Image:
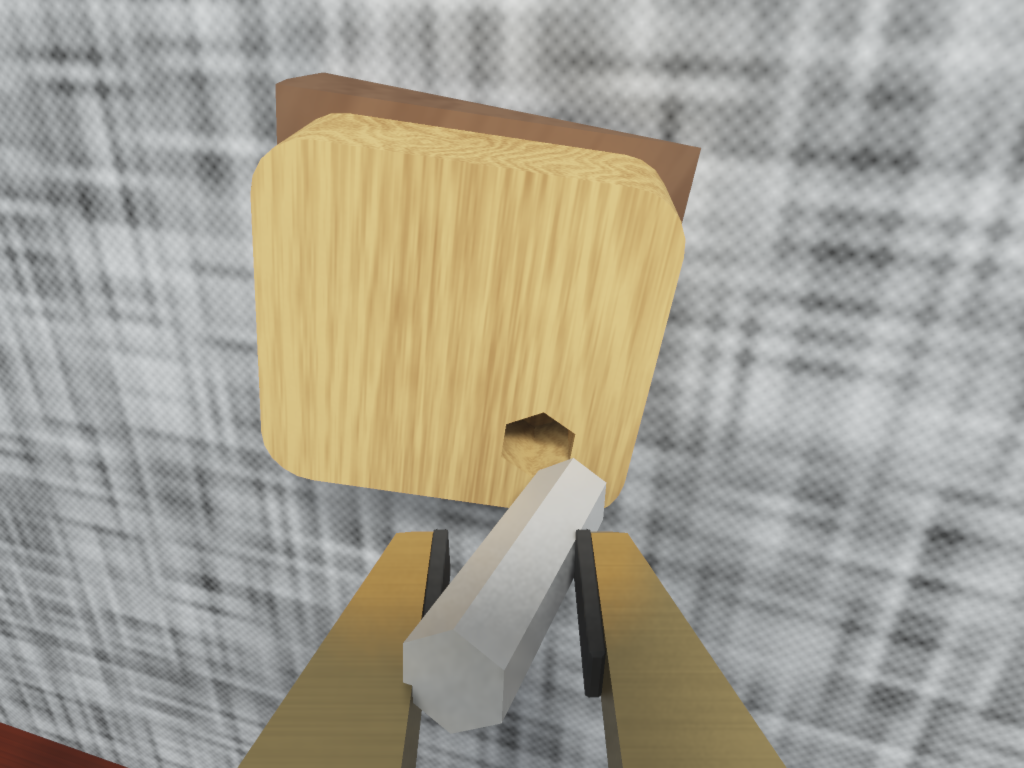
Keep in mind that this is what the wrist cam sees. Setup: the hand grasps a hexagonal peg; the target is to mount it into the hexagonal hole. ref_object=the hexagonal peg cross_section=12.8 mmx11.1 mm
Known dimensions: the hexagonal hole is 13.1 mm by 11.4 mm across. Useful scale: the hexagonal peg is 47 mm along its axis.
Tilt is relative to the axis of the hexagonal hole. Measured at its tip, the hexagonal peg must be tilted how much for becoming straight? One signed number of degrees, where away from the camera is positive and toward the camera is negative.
-13°
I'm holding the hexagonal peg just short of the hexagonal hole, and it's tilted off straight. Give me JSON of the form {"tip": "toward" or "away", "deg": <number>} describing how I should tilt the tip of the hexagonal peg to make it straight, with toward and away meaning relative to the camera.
{"tip": "toward", "deg": 13}
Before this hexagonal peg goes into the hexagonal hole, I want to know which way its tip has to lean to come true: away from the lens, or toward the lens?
Toward the lens
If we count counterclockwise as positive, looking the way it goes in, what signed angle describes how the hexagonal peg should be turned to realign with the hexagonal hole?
-7°
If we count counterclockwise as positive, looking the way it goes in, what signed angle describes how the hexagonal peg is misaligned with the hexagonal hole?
7°
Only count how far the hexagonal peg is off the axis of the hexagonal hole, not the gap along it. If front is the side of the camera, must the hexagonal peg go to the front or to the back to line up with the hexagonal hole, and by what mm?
To the front, 5 mm.
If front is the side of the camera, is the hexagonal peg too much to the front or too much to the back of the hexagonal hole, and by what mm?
Too much to the back, 5 mm.
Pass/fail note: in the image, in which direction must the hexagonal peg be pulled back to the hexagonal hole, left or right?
Left
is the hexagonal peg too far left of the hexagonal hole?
no
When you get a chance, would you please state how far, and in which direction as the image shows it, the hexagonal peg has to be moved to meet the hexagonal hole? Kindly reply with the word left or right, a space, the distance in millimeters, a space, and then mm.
left 5 mm
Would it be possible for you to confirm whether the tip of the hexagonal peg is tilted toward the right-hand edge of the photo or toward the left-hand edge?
It is tilted toward the right-hand edge.
